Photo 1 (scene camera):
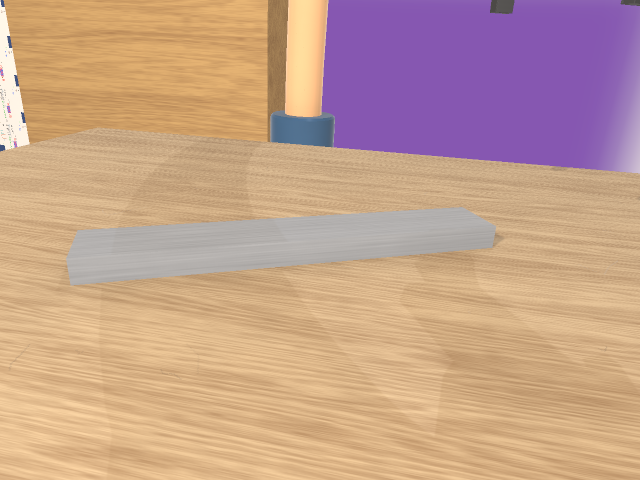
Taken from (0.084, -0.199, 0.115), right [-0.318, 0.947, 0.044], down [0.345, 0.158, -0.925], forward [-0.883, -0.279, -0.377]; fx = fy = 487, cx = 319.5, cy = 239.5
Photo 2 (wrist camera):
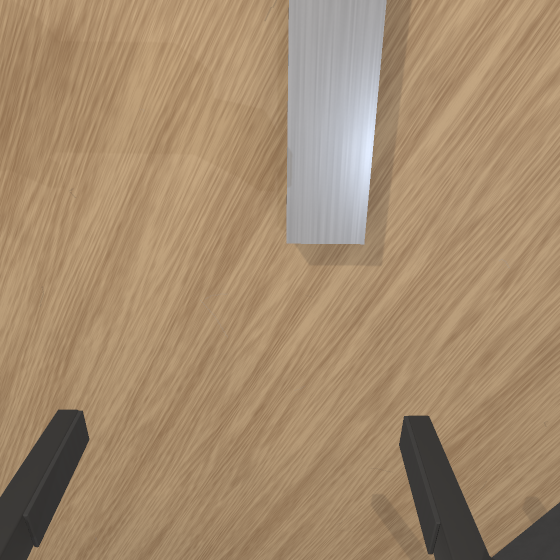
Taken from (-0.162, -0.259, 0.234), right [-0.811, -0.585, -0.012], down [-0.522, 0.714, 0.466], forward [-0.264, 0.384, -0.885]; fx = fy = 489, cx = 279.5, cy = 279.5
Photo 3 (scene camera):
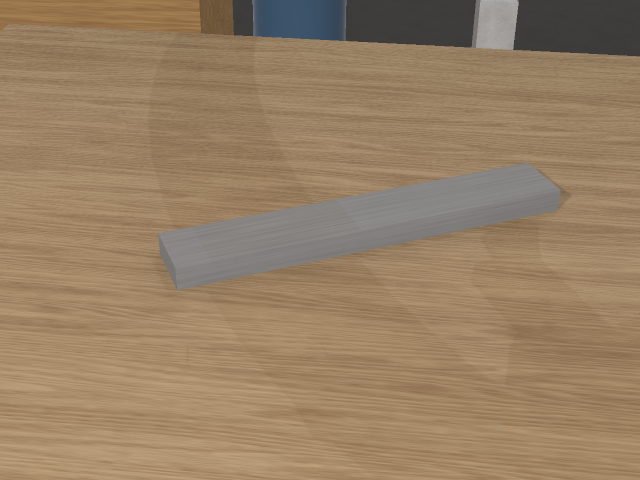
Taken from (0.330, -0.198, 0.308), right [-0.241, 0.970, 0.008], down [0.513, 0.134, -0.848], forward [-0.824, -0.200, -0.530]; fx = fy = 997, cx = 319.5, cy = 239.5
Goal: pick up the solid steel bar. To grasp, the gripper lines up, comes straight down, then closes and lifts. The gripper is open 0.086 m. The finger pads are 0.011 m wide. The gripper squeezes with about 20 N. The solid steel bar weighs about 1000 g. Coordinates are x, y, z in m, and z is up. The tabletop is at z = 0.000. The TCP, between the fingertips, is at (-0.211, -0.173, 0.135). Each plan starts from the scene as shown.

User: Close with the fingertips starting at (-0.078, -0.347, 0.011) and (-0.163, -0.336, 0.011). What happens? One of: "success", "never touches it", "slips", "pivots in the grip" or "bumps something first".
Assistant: slips

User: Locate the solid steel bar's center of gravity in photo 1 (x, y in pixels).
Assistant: (299, 239)

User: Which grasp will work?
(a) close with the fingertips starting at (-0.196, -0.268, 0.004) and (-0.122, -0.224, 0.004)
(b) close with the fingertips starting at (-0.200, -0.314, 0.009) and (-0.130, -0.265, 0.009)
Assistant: (b)

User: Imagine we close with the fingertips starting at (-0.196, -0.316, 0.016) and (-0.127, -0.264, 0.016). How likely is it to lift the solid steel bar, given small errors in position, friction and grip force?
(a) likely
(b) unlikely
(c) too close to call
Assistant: c

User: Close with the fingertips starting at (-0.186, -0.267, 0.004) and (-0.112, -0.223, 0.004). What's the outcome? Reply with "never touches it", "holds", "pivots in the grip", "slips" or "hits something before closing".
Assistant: hits something before closing

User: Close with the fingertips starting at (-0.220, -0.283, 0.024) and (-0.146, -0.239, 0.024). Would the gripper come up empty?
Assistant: Yes

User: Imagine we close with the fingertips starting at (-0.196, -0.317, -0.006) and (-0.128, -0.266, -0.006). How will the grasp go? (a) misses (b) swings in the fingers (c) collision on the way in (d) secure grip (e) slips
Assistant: c
